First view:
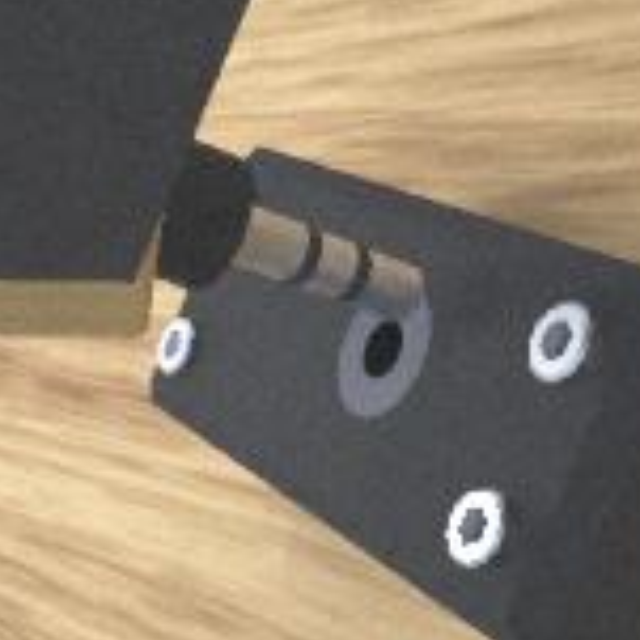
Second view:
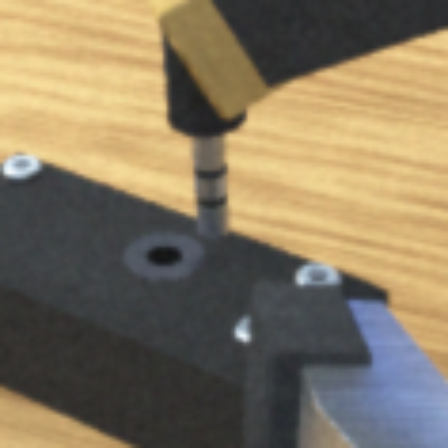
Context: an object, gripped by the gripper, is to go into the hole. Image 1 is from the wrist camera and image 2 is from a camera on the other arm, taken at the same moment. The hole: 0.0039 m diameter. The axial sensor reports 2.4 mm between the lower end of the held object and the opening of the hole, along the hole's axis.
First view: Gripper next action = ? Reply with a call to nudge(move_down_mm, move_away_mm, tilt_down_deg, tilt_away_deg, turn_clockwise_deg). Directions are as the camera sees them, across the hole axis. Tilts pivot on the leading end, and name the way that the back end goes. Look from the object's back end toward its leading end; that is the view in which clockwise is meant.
nudge(3.6, 4.0, -1, -2, 0)
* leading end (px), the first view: (410, 296)
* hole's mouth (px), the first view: (383, 349)
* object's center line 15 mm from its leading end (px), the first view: (199, 218)
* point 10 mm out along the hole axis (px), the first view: (254, 300)
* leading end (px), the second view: (213, 232)
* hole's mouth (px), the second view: (164, 256)
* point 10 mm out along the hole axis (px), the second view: (161, 176)
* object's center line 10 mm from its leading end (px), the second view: (209, 151)
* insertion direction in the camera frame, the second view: [0.05, 0.79, 0.61]
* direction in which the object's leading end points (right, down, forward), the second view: [0.09, 0.79, 0.61]
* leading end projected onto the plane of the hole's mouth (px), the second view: (213, 251)
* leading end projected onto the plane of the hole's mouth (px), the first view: (440, 308)

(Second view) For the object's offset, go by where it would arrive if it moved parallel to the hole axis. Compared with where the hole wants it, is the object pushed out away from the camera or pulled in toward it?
Pushed out

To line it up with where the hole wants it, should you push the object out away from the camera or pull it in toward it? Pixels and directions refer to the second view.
Pull in

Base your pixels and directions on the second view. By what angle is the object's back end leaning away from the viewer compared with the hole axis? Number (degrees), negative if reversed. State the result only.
0
